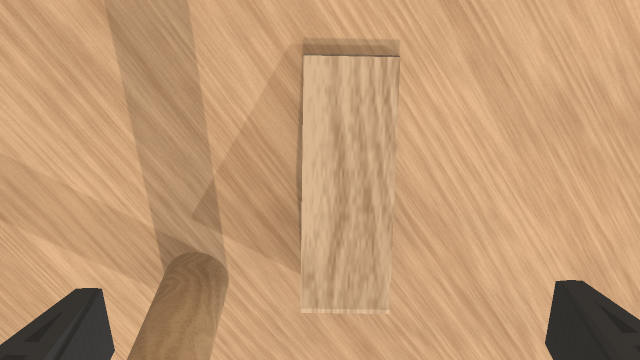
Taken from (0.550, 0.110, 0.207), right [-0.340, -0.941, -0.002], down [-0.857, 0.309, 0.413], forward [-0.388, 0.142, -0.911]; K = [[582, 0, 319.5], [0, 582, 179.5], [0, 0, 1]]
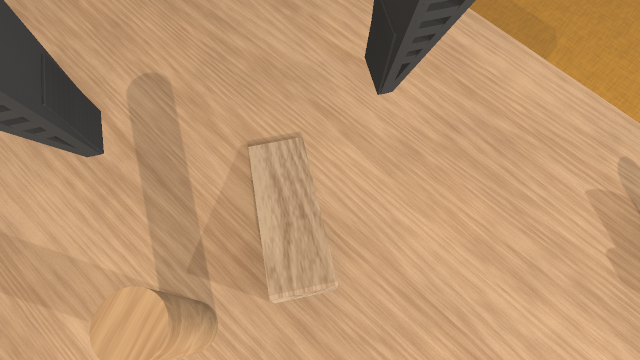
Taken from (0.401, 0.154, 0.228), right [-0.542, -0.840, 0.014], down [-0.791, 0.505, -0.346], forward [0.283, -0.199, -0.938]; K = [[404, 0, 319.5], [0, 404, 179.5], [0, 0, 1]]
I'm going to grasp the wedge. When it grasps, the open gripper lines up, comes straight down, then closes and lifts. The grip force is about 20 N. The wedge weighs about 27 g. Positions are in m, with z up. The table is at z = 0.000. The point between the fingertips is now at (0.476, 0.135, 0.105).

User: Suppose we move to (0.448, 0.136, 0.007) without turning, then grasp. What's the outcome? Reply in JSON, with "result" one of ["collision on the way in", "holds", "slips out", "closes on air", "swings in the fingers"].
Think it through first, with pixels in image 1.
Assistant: Open fingertips: (227, 215) and (470, 211)
Their height above the table: 0.007 m
Way in: clear.
The fingers overlap it by 0.013 m from their tips.
Width at the pads: 0.034 m
Once gripped, the pads press on it head-on.
Weight: about 27 g
Center of mass: (346, 213), 0.001 m horizontally from the middle of where it's gripped
The pads can hold that.
Answer: {"result": "holds"}
